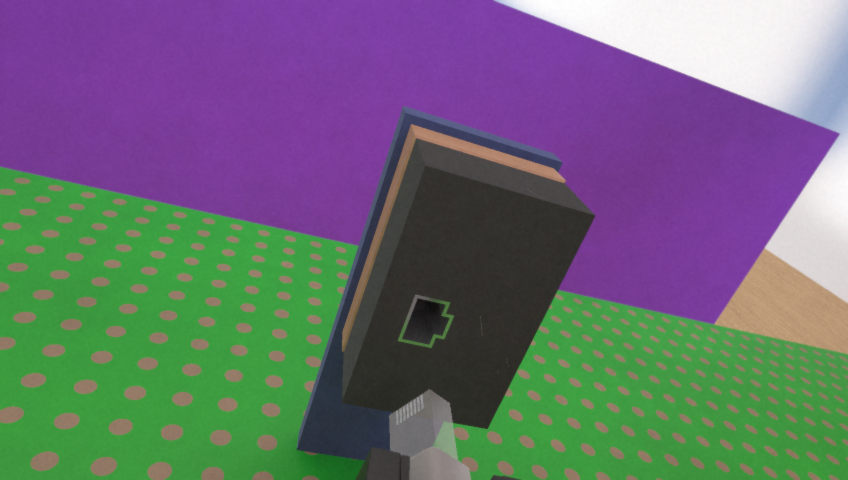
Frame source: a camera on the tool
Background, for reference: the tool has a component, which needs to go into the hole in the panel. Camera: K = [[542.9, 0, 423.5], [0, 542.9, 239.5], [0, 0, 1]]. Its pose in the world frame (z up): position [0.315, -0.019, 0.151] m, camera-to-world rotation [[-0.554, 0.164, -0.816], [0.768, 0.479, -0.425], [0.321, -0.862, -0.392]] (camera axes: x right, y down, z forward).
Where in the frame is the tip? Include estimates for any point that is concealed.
[419, 408]
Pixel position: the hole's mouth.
[423, 321]
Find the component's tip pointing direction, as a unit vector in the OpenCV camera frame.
[-0.08, -0.56, 0.82]
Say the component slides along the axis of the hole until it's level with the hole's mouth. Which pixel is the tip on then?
[411, 350]
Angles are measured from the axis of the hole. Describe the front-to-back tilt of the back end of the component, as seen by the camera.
Leaning away from the camera
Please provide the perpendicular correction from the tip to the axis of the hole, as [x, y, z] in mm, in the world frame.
[-0.1, 0.1, 9.0]
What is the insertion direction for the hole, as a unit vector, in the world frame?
[-0.74, -0.67, 0.00]
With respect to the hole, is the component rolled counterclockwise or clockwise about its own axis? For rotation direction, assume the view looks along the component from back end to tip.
Clockwise
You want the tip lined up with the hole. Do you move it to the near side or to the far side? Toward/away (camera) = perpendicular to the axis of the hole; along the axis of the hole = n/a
Near side
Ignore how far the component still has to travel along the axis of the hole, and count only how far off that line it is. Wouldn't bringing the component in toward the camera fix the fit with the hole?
Yes
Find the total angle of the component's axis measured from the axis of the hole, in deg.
8.1 degrees
